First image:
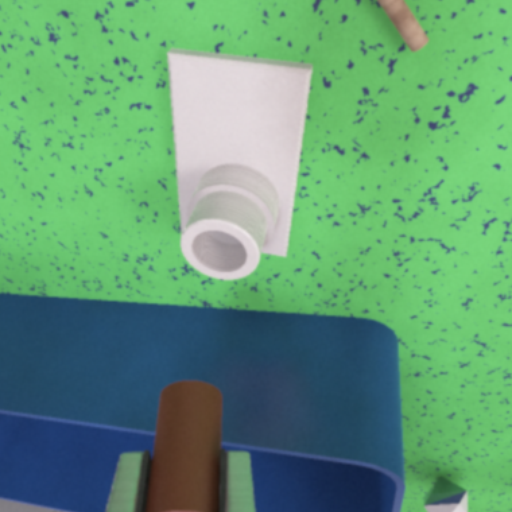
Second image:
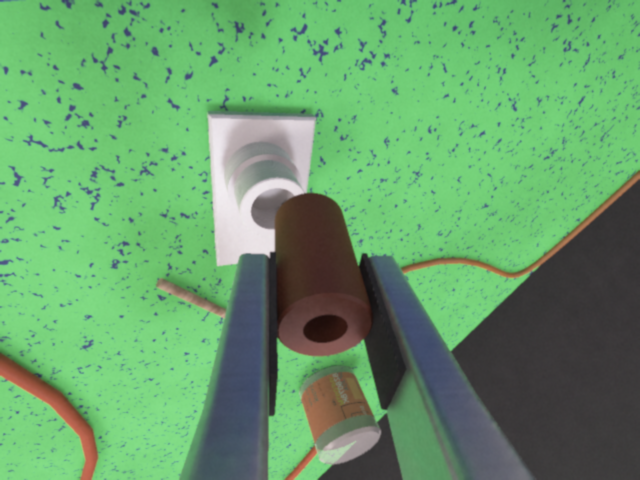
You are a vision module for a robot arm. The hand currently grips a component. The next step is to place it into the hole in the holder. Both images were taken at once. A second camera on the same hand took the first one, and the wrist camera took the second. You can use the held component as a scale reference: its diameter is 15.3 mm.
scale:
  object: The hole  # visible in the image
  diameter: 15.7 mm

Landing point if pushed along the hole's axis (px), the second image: (273, 158)
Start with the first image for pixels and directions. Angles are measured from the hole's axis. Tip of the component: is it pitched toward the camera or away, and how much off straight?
Away, 4°
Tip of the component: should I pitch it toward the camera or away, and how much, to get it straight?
Toward, 4°
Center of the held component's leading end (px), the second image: (309, 223)
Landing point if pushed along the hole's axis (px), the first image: (223, 295)
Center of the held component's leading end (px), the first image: (191, 397)
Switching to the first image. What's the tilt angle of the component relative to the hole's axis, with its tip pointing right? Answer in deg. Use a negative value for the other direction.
-12
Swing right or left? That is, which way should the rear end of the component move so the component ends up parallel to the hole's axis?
Left
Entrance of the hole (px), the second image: (275, 209)
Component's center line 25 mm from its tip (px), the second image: (322, 312)
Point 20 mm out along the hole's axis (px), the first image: (199, 307)
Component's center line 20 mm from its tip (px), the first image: (185, 482)
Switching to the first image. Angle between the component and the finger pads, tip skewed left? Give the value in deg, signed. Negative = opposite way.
0
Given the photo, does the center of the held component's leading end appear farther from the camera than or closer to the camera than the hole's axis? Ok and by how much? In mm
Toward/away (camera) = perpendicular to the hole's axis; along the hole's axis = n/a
Farther, 17 mm
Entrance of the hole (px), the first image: (219, 252)
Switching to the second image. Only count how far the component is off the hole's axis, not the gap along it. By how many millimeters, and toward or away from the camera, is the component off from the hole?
16 mm toward the camera.
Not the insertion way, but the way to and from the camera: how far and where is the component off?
16 mm too close to the camera
